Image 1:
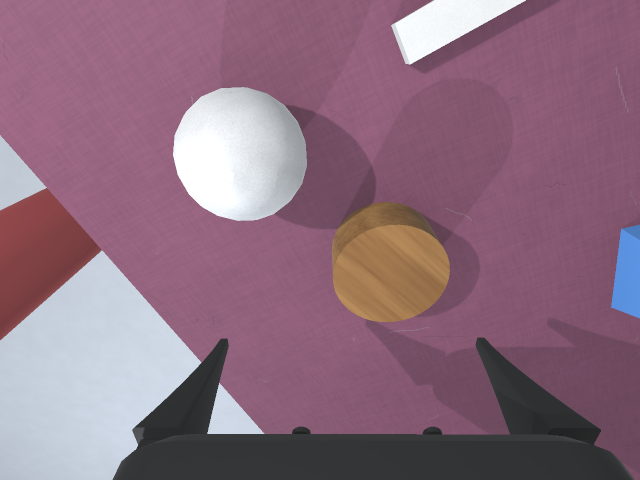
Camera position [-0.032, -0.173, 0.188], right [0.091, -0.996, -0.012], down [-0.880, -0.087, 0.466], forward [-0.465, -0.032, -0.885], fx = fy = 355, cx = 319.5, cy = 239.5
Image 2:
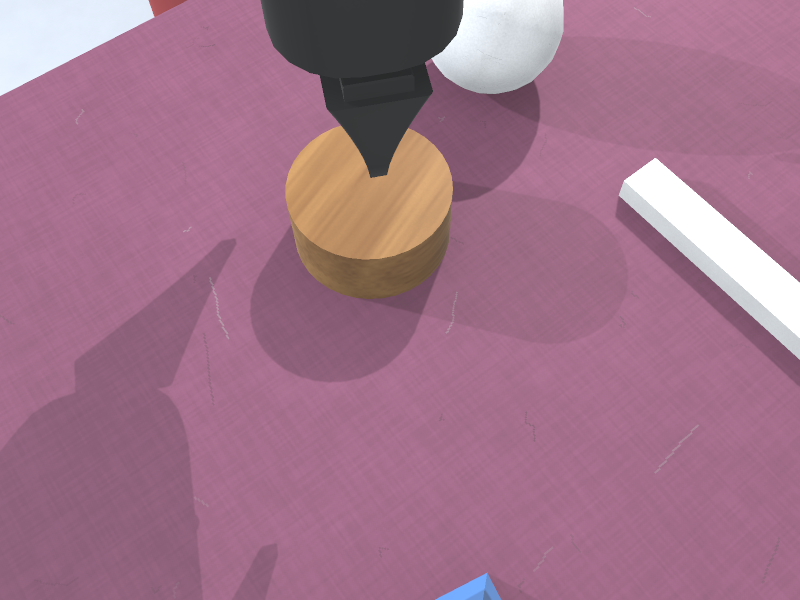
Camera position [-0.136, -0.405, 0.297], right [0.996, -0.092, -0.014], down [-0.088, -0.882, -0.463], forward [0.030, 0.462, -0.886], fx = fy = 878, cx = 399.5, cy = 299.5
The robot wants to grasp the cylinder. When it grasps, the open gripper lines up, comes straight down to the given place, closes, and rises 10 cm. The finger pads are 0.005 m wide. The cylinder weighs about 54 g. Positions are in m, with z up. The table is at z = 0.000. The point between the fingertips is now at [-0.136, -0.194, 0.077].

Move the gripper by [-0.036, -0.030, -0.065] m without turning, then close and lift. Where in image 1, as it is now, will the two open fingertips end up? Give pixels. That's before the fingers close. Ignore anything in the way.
[302, 314] and [467, 313]

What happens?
The fingers miss it, and close on air.
